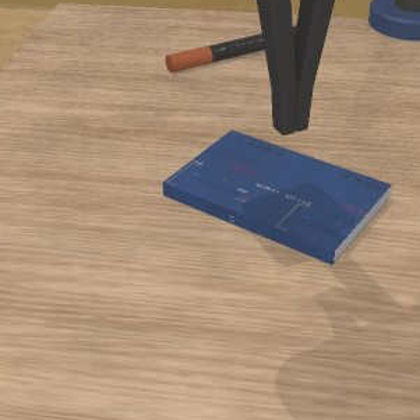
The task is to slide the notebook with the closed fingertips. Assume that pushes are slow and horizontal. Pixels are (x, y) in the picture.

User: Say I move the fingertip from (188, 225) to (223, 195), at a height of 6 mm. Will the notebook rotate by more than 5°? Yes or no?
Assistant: Yes
